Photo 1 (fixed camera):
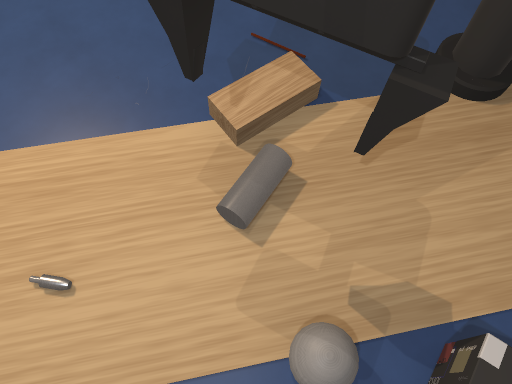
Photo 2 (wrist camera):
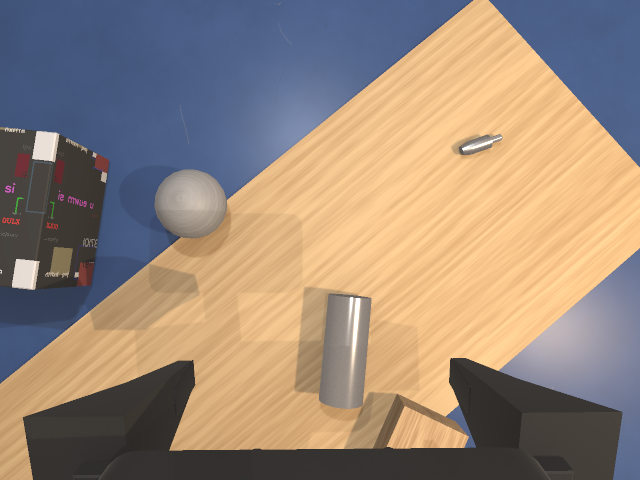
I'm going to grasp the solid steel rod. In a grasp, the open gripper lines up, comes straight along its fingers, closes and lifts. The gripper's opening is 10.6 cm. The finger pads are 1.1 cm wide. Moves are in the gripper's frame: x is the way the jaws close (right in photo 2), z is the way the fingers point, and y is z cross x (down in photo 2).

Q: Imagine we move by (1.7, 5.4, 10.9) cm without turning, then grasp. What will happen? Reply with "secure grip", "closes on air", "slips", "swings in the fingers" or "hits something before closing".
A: closes on air

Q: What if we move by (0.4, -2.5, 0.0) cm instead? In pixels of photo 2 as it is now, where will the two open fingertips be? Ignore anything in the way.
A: (199, 314) and (461, 312)

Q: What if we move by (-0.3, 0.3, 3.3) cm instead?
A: (208, 344) and (421, 342)

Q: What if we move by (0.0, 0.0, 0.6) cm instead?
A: (199, 365) and (444, 362)

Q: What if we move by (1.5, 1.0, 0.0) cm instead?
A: (231, 394) and (483, 392)

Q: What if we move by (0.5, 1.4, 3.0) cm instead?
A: (224, 366) and (438, 364)

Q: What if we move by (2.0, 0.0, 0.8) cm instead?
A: (246, 363) and (490, 360)

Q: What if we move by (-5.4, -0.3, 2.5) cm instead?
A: (96, 341) and (319, 339)

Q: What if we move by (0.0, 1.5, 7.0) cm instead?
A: (232, 335) and (411, 333)
